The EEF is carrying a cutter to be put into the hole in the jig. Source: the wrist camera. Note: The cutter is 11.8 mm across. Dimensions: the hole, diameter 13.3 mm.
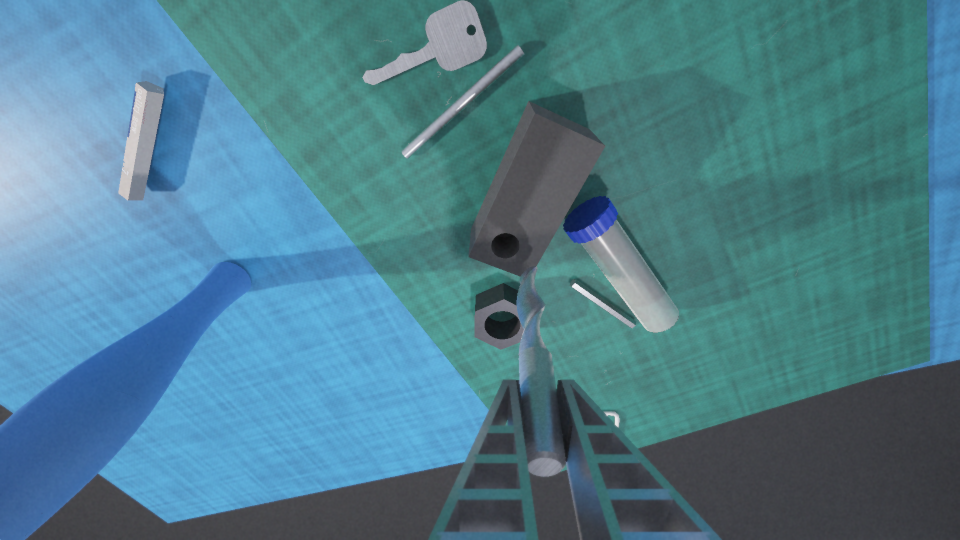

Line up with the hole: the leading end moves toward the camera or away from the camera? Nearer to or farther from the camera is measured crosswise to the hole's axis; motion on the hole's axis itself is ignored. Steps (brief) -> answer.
Leading end at (528, 274), hole at (505, 245)
Gap along the axis ≈ 9.9 mm
Pushed straight in, it lands at (526, 264)
Its miss has a component of 20.3 px away from the camera
Scale that way ≈ 1.85 px/mm
Offset = 20.3 / 1.85 = 11.0 mm
So: toward
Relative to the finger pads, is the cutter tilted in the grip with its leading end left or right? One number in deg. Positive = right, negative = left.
+3
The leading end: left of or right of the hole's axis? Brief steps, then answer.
Leading end at (528, 274), hole at (505, 245)
Gap along the axis ≈ 9.9 mm
Pushed straight in, it lands at (526, 264)
Its miss has a component of 19.3 px right
Scale that way ≈ 2.13 px/mm
Offset = 19.3 / 2.13 = 9.1 mm
So: right
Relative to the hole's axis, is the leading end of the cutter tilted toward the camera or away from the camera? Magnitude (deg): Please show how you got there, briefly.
Leading end at (528, 274)
50 mm back along its center line: (535, 356)
If it were straight, that would be at (539, 349)
The difference has a component of 6.9 px away from the camera
At about 2.13 px/mm, that's 6.9 / 2.13 = 3.2 mm
Its rear end leans asin(3.2 / 50) = 4° that way, so its leading end points toward the camera
So: toward, 4 degrees
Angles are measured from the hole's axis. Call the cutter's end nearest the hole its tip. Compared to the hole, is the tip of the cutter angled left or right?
Right.
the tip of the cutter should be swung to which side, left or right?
left
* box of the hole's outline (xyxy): [491, 233, 519, 258]
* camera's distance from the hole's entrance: 18.7 cm
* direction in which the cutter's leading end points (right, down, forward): [0.05, -0.57, 0.82]
